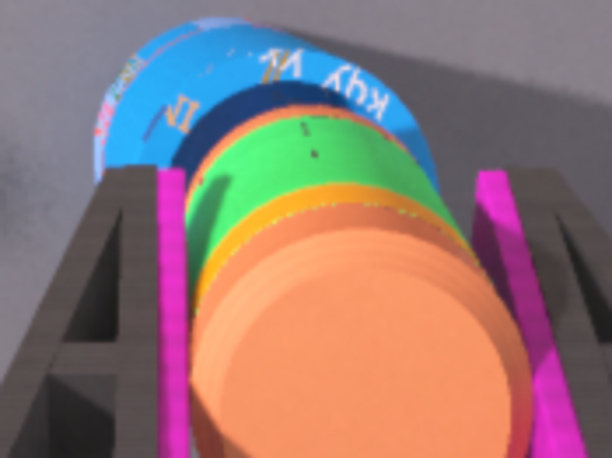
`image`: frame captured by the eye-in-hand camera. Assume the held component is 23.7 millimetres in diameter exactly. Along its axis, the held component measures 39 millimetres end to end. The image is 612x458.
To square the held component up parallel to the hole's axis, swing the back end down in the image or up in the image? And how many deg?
up, 5°
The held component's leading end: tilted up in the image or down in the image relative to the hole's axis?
up
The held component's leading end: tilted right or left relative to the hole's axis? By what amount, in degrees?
right, 8°
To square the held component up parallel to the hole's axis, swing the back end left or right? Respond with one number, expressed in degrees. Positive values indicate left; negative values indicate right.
-8
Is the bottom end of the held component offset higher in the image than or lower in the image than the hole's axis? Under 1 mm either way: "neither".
neither
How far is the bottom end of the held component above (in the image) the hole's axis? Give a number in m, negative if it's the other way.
0.000
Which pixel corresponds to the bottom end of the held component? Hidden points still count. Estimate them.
(308, 228)
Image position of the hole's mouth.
(287, 211)
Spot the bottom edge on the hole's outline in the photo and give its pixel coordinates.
(288, 344)
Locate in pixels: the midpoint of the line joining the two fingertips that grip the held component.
(326, 245)
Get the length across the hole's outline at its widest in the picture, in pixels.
264 px
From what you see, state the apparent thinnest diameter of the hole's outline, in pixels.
249 px
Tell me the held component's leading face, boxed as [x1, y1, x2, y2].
[202, 122, 414, 334]
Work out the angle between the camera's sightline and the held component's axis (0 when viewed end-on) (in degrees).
18°
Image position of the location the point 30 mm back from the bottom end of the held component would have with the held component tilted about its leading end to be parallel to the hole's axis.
(404, 321)
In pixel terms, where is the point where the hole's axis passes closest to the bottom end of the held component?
(309, 232)
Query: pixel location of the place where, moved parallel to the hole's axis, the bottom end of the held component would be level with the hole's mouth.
(286, 207)
